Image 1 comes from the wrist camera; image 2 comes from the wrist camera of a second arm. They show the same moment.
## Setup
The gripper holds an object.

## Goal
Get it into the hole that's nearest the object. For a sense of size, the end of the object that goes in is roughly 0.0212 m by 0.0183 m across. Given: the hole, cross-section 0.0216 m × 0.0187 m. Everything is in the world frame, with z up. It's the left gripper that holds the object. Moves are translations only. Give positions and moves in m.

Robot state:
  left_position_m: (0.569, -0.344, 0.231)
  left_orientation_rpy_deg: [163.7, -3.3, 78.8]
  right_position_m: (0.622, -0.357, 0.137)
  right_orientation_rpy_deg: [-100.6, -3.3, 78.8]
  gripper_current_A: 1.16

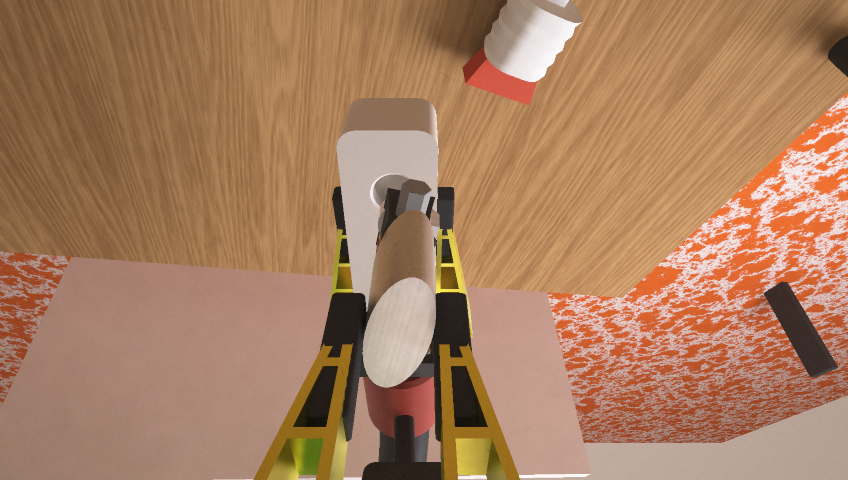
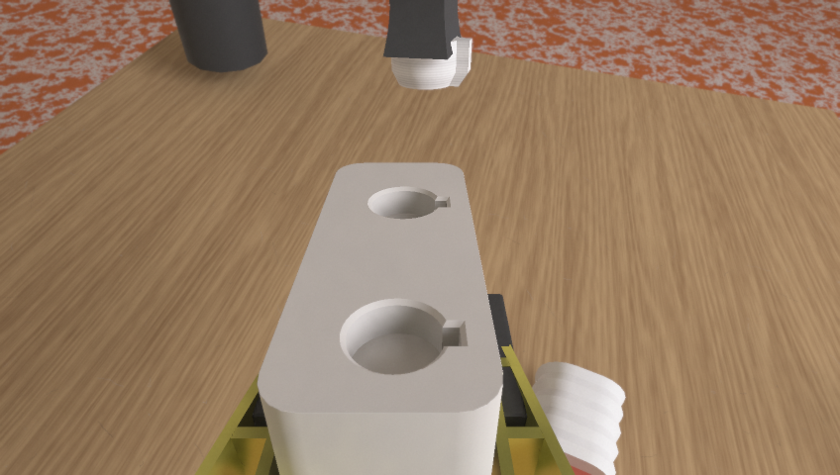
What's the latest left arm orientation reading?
[163.7, -3.3, 78.8]
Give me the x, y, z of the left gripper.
(0.569, -0.344, 0.231)
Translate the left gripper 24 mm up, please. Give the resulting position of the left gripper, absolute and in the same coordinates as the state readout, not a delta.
(0.569, -0.344, 0.255)
